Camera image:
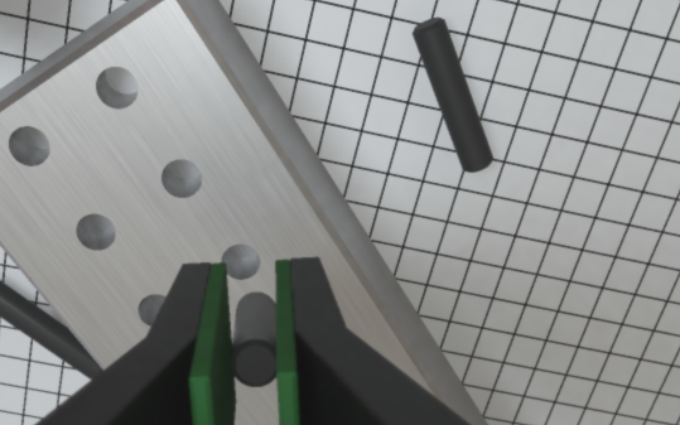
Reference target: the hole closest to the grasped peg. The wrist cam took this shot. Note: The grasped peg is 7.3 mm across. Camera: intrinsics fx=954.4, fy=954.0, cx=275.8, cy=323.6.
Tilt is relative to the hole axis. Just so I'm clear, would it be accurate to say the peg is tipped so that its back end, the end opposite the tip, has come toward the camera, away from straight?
Yes
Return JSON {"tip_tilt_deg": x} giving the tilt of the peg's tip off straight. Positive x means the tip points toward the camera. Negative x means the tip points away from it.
{"tip_tilt_deg": -14}
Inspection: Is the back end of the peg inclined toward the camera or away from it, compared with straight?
The back end is inclined 14° toward the camera.
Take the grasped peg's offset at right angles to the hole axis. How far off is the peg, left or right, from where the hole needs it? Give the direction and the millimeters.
3.5 mm right
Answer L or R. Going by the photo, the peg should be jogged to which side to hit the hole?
L
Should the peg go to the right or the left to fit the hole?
It should go to the left.
